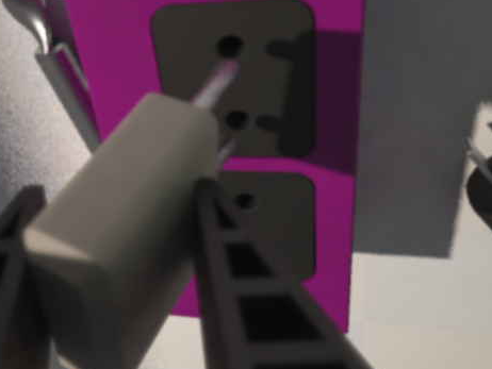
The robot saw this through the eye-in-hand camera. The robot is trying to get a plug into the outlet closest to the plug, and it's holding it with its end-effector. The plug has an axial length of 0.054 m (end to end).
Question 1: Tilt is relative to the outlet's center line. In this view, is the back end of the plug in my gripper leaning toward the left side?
Yes

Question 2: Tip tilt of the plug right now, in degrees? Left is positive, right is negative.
-18°

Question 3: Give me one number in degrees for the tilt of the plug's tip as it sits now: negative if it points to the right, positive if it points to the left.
-18°

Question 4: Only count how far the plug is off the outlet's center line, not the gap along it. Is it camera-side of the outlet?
Yes.

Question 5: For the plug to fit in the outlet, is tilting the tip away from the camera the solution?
Yes

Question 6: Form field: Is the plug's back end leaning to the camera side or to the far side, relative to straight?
The back end leans 5° to the far side.

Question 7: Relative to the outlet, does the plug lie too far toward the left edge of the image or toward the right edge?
It lies too far toward the left edge.

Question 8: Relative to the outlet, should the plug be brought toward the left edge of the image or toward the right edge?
It should be brought toward the right edge.

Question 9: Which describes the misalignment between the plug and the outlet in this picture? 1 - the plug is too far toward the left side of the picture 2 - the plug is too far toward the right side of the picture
1

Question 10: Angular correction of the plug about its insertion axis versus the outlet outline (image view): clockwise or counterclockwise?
counterclockwise

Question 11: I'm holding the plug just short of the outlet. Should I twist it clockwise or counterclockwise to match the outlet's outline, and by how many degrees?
Counterclockwise, 7 degrees.

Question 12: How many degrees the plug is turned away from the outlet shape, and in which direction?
7° clockwise
